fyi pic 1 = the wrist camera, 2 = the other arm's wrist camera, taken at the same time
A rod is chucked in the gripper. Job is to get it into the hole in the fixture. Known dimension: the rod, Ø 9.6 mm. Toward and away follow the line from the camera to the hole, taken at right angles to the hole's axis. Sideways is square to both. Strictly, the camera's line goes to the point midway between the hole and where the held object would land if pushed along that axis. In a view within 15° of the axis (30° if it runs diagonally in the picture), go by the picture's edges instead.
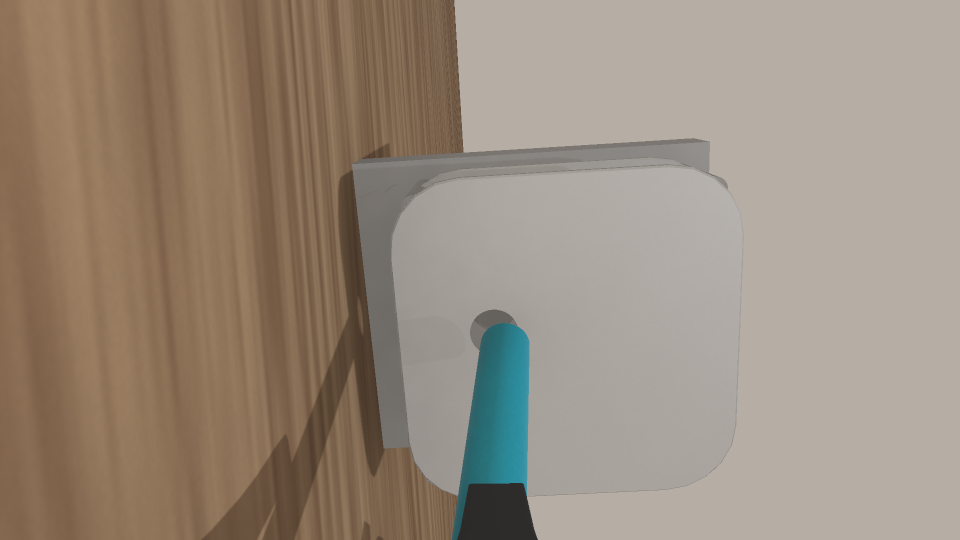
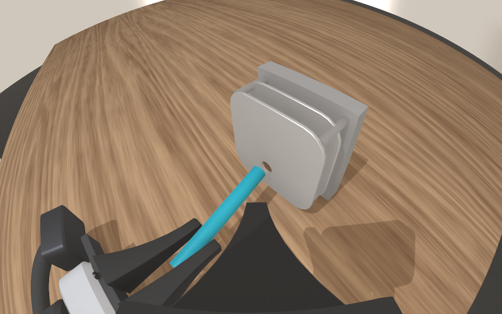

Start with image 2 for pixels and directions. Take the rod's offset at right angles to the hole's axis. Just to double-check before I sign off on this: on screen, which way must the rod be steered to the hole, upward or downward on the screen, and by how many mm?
Downward, 1 mm

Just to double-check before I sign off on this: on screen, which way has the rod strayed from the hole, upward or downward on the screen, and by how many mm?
Upward, 1 mm

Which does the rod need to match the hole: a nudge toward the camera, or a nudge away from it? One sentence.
It needs a nudge away from the camera.

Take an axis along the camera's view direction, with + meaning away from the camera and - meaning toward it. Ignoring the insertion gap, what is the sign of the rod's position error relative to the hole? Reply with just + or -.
-

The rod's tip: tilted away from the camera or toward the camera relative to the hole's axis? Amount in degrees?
away, 1°
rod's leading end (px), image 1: (505, 344)
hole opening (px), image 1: (494, 332)
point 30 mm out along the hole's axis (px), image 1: (496, 396)
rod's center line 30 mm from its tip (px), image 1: (496, 442)
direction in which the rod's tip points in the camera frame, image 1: [0.08, -0.42, 0.91]
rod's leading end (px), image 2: (259, 171)
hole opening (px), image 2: (266, 167)
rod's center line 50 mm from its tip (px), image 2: (209, 229)
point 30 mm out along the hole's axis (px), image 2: (232, 194)
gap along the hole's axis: 7 mm
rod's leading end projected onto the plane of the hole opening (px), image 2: (266, 165)
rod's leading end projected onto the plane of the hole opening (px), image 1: (504, 332)

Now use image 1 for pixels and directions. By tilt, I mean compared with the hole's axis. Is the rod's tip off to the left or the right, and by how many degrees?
The right, 4°

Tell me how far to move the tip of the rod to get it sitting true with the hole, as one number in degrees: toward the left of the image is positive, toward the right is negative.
4°

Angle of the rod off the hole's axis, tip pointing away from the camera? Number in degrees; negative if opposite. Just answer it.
-9

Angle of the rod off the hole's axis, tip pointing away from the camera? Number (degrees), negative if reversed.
-9
